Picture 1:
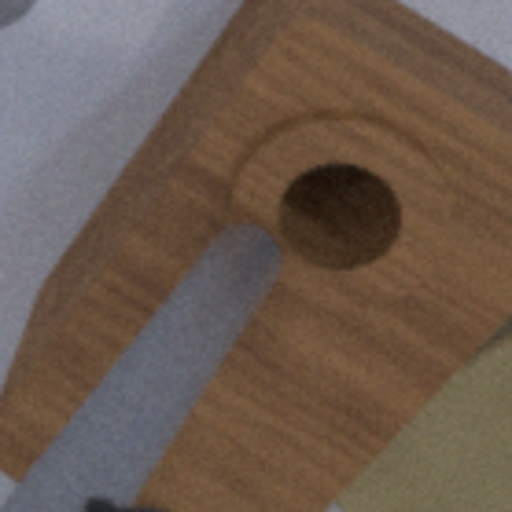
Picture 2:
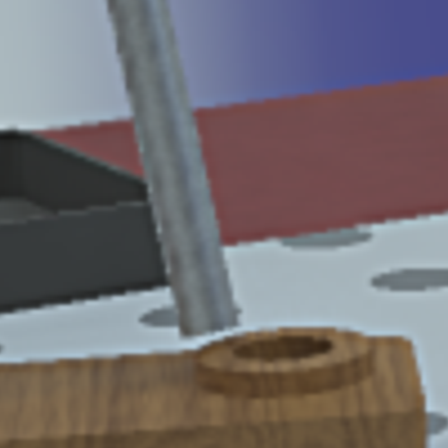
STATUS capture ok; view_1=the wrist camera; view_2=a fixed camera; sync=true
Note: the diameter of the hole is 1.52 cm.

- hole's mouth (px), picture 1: (338, 217)
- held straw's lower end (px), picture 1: (247, 255)
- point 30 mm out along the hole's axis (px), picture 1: (357, 344)
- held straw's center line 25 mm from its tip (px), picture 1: (179, 350)
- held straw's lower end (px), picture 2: (210, 333)
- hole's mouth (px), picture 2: (283, 348)
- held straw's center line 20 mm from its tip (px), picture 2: (181, 201)
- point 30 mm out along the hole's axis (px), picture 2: (269, 147)
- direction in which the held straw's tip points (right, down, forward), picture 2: [0.22, 0.97, 0.11]
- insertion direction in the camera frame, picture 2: [0.07, 0.93, 0.36]
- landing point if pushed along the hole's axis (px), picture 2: (211, 343)
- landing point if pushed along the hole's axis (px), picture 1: (247, 250)

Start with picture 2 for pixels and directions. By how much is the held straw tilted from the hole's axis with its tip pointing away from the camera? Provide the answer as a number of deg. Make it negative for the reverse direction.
-14

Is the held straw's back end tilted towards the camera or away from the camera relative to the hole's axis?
away

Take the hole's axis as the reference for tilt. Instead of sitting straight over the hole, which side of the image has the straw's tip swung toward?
Right

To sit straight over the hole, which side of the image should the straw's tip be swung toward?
Left

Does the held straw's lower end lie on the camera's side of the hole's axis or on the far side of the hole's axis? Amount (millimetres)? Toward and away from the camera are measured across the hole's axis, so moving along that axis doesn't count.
6.6 mm to the far side

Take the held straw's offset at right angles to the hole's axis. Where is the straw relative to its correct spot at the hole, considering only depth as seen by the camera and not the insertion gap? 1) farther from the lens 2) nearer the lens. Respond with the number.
1

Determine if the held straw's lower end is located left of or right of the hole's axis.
left

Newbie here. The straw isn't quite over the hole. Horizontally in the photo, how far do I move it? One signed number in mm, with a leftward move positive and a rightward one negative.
-10.7 mm
